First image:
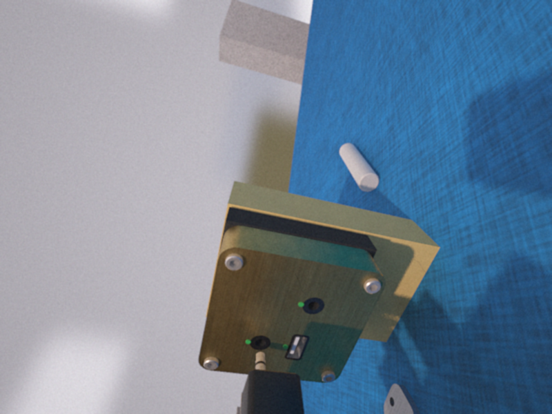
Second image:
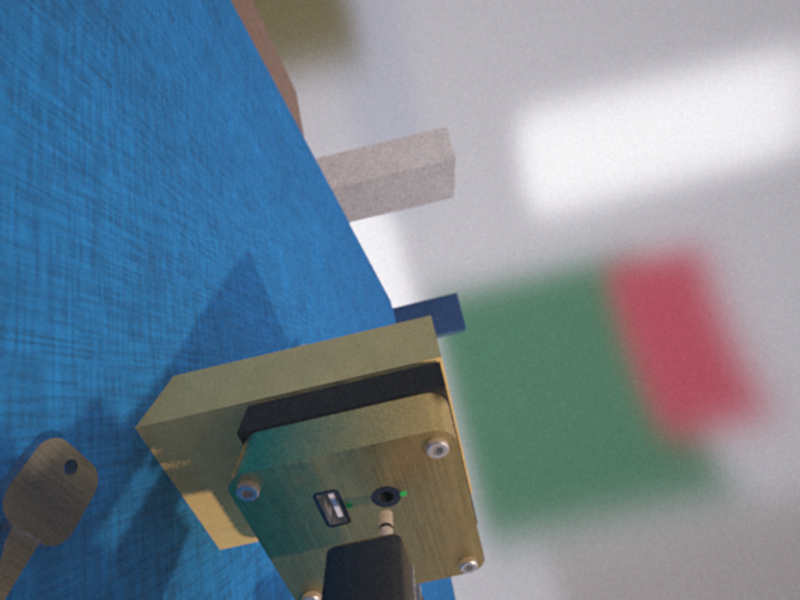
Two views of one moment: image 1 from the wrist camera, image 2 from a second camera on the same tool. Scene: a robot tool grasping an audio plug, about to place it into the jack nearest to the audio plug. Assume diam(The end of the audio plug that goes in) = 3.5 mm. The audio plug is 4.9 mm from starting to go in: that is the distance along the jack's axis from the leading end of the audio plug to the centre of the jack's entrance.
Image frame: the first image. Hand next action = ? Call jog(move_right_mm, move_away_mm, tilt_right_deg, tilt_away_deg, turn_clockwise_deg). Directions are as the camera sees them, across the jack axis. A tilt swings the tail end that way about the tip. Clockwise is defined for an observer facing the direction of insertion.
jog(-0.2, -0.1, 0, 0, 0)
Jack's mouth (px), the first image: (260, 342)
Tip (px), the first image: (260, 353)
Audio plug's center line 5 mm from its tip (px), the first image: (260, 365)
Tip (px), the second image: (385, 512)
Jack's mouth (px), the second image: (386, 496)
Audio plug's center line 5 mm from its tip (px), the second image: (386, 529)
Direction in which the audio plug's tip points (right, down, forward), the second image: [-0.07, -0.43, 0.90]
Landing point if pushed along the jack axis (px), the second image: (385, 496)
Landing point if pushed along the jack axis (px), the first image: (260, 343)
